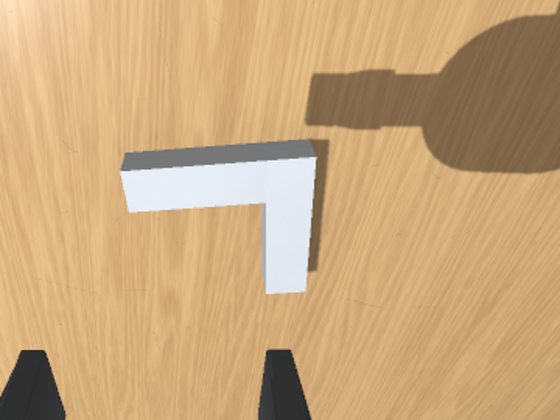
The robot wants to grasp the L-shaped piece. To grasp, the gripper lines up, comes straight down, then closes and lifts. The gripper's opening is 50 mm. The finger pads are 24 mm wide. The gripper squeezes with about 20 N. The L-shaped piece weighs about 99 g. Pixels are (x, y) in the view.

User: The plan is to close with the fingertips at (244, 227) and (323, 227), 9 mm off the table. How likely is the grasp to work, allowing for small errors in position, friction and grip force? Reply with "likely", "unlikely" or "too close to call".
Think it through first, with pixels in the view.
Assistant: Way in: clear.
The fingers overlap it by 13 mm from their tips.
Width at the pads: 28 mm
Once gripped, the pads press on it head-on.
Weight: about 99 g
Center of mass: (246, 203), 32 mm horizontally from the middle of where it's gripped
The pads can hold that.
Answer: likely
